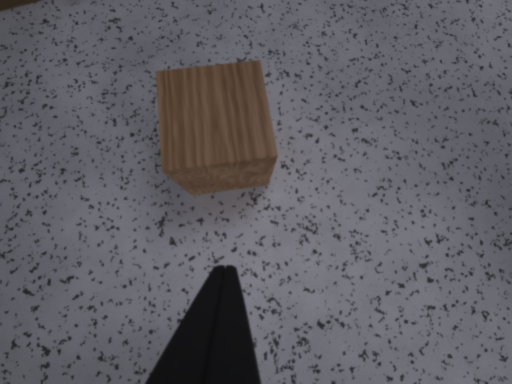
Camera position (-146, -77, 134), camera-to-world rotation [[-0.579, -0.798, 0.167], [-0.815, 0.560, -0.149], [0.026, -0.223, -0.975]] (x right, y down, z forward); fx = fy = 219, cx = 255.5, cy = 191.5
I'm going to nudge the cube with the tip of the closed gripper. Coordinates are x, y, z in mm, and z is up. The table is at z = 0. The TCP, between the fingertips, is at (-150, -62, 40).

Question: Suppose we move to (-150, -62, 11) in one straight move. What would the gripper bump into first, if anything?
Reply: Nothing
